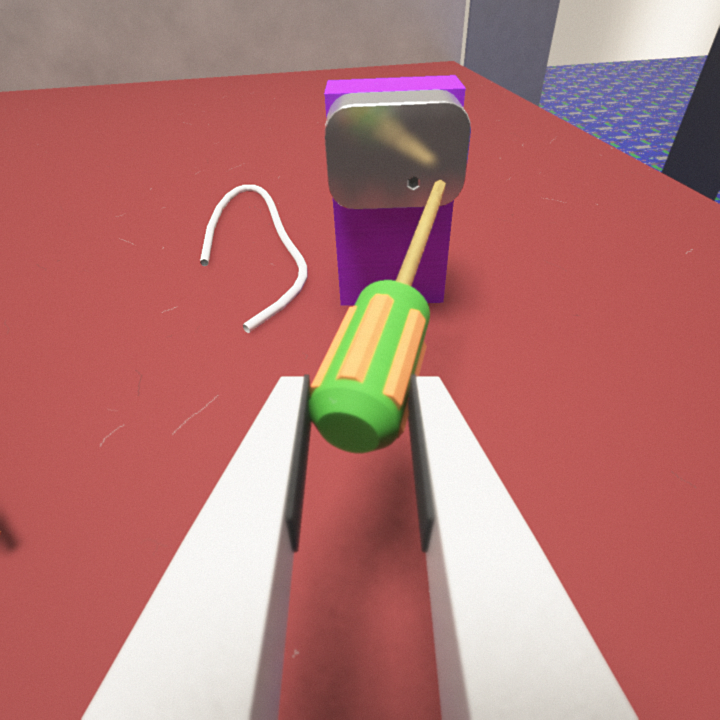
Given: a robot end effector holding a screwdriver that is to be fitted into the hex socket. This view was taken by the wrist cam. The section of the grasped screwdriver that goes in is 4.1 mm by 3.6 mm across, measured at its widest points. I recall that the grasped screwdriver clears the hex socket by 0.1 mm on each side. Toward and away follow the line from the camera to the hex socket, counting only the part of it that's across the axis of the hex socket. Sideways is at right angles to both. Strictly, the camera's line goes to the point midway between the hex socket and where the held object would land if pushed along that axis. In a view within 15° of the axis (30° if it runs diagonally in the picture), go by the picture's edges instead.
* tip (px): [440, 185]
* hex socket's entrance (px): [413, 183]
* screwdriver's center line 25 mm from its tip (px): [428, 217]
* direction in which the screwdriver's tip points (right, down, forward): [0.27, -0.67, 0.69]
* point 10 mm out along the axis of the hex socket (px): [415, 193]
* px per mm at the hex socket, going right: 2.7
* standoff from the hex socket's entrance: 11.0 mm
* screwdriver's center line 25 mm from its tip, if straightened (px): [450, 215]
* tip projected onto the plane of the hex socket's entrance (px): [436, 174]
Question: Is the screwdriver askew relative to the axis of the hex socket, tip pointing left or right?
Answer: right
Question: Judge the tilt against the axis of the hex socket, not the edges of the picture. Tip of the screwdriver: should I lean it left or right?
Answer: Left.
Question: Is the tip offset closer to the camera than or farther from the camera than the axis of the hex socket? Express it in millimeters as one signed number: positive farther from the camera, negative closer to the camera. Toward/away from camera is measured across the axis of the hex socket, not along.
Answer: -0.1
